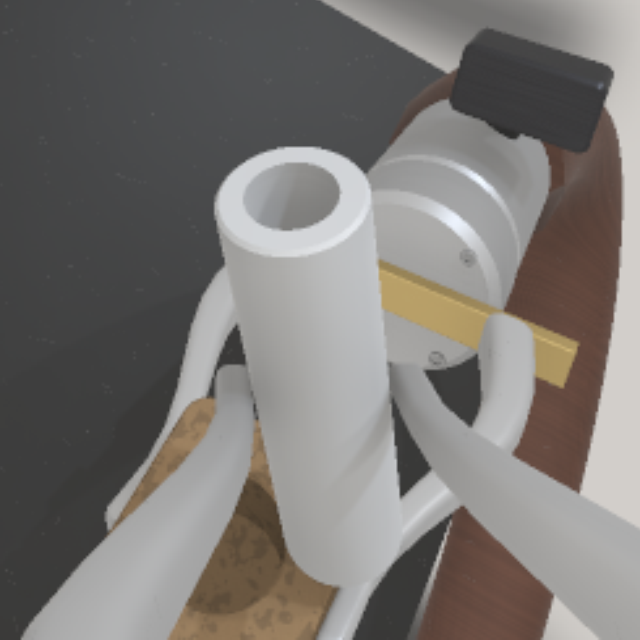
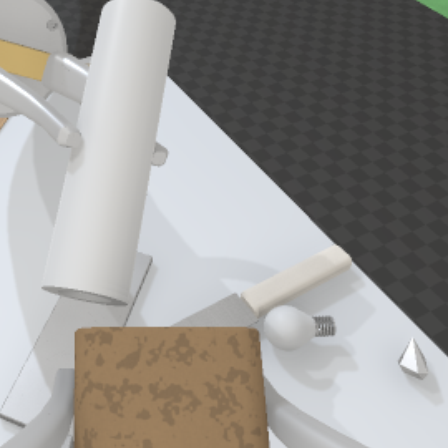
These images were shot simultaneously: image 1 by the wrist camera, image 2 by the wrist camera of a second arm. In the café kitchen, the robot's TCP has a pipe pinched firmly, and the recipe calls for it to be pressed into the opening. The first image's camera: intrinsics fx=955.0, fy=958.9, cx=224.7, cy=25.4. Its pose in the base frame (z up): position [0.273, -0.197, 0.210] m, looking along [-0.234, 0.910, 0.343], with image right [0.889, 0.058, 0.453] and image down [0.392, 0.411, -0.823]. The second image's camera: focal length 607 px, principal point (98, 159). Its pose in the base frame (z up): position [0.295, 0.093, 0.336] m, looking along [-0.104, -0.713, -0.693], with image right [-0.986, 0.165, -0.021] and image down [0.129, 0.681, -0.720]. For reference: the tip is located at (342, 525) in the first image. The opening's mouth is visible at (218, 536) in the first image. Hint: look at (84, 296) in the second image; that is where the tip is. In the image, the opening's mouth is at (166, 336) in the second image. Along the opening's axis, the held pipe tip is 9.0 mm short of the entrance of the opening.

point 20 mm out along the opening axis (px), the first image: (217, 487)
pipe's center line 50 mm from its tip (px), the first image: (315, 350)
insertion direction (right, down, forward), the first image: [0.00, 0.78, 0.63]
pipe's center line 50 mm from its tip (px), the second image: (119, 118)
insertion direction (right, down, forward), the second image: [0.00, 0.93, -0.36]
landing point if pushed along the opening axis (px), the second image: (84, 333)
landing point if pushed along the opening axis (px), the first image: (338, 546)

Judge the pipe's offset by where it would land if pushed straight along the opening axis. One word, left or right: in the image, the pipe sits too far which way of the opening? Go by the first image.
right

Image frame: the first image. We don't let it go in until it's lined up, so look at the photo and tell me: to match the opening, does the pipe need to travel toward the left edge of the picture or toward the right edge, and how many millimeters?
Toward the left edge, 23.4 mm

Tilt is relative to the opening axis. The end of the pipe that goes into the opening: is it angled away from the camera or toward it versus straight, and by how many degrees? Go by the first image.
Toward the camera, 6°

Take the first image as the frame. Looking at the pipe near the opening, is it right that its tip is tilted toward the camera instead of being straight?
Yes

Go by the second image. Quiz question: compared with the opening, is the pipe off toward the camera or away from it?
Toward it

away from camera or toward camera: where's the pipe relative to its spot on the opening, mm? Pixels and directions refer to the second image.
toward camera, 10.5 mm
